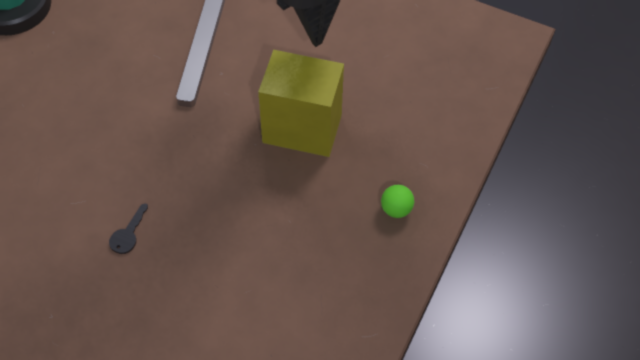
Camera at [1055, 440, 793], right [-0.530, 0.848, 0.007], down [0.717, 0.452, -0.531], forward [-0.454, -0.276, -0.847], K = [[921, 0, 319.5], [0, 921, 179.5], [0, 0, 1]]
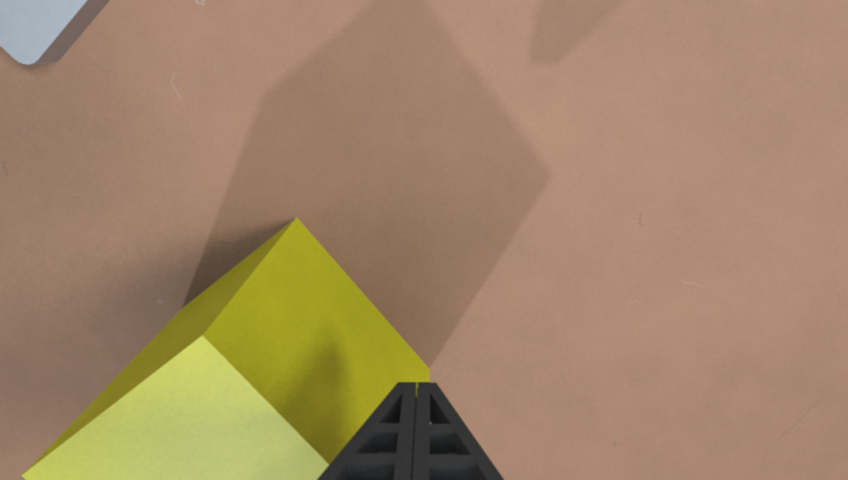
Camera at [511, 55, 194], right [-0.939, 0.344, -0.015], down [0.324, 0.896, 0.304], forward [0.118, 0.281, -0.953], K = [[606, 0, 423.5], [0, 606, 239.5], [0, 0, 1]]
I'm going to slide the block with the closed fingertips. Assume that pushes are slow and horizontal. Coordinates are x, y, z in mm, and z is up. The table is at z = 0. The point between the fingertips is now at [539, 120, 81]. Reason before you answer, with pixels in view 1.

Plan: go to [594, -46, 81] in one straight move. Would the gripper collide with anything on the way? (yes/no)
Path of the gripper's tip: [317, 43] to [151, 11]
Height above the table: 81 mm to 81 mm
Nothing is in the way.
Answer: no
